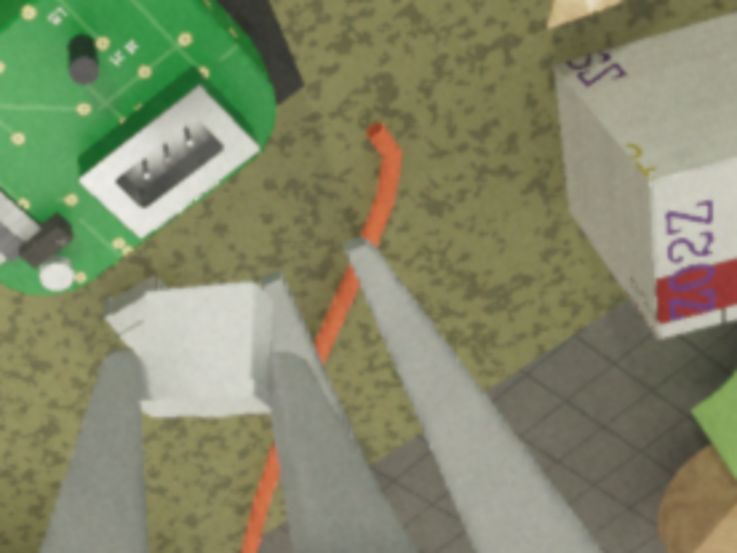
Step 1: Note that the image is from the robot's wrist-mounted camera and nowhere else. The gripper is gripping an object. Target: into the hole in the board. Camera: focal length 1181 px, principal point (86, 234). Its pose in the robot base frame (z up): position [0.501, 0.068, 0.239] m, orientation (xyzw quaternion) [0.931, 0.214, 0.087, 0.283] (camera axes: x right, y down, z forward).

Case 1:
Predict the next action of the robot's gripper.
Swing the object's tail end 14° to the right and 31° toward the viewer, pivoting on its leading end. Twist it 13° anticlockwise, as seen from its tail end. Shift the object 0.18 cm to the left and 0.28 cm toward the viewer. Then push it straight in.

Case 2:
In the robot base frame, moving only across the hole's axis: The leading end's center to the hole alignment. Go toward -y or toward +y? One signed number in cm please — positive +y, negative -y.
0.11

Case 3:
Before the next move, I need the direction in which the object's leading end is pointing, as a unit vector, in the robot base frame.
[-0.11, 0.54, -0.83]

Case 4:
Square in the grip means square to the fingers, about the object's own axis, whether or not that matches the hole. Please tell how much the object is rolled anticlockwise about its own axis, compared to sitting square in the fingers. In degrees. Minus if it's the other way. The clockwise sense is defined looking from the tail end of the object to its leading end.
30

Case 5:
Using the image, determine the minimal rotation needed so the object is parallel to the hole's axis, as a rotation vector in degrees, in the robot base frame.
[-33, -7, 0]

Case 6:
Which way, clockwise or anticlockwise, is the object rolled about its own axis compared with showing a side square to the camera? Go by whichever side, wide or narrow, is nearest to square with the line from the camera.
Anticlockwise
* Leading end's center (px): (208, 294)
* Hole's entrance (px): (169, 164)
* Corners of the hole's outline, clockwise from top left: (111, 181), (195, 115), (227, 148), (143, 211)
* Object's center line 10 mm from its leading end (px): (203, 368)
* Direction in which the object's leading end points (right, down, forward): [0.11, -0.91, 0.39]
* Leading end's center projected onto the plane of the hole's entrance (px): (184, 178)
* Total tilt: 33°
